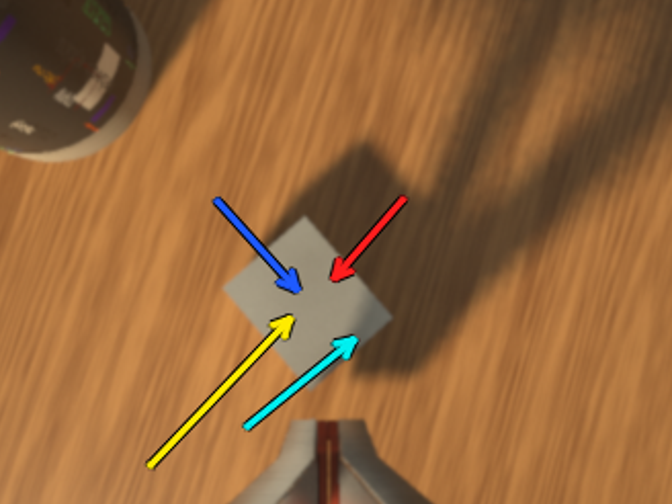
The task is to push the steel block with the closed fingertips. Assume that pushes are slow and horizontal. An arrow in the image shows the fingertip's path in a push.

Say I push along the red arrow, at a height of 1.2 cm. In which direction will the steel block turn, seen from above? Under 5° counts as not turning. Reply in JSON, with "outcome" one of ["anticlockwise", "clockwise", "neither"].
{"outcome": "neither"}
